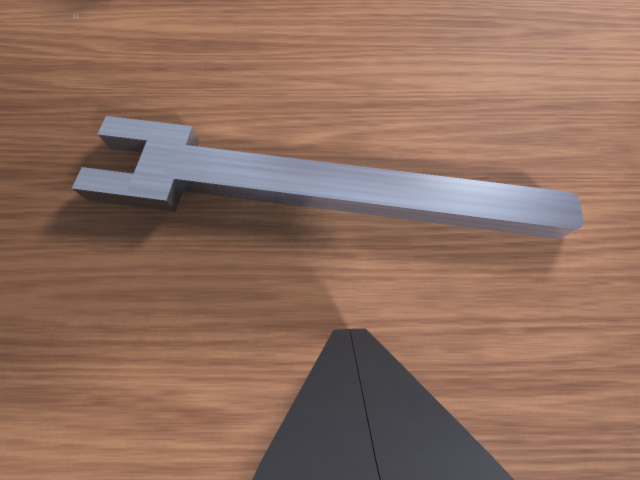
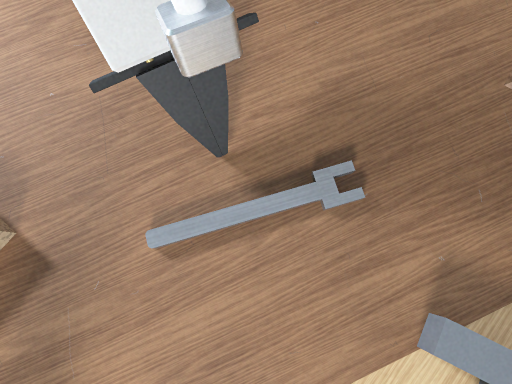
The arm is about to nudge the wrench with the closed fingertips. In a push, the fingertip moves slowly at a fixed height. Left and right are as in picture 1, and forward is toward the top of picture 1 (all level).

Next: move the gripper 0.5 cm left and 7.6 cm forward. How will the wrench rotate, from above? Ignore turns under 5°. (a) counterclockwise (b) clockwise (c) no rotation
a

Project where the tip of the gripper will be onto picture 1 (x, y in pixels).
[327, 123]

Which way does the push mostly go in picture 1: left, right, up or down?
up

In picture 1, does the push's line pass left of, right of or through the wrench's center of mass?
Right of it

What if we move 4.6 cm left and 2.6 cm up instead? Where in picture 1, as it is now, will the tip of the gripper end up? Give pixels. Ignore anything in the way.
[145, 323]

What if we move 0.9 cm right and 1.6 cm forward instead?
[377, 282]

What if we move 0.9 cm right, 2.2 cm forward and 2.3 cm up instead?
[391, 234]
